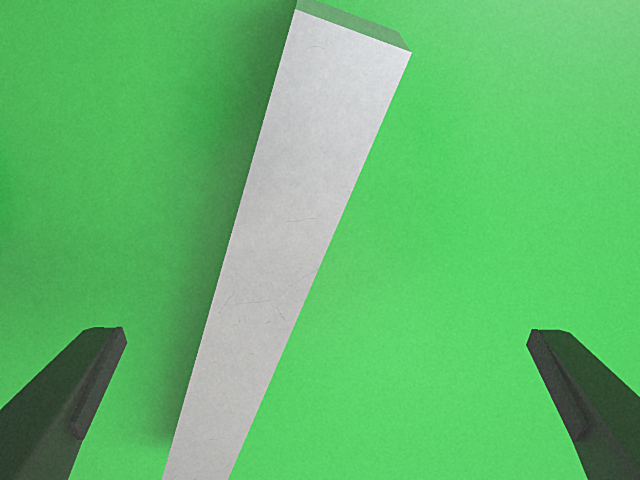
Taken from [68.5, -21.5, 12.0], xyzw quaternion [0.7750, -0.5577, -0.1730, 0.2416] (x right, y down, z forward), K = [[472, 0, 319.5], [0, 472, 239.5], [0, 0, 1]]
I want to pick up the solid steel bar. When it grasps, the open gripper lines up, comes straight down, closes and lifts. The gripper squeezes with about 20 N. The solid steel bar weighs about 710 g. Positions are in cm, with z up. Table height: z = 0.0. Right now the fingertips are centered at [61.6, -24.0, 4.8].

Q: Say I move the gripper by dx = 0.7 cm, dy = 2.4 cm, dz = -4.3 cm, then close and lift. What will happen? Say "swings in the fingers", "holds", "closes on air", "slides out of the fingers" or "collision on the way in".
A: swings in the fingers
